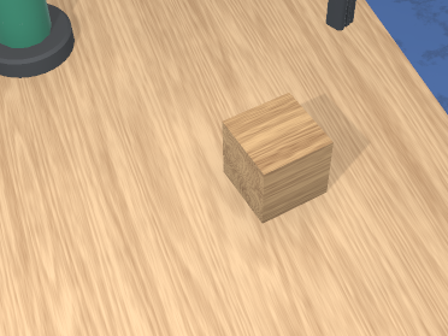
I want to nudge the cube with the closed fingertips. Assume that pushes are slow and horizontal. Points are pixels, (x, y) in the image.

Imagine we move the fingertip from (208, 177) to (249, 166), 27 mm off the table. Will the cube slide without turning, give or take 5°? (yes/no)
yes
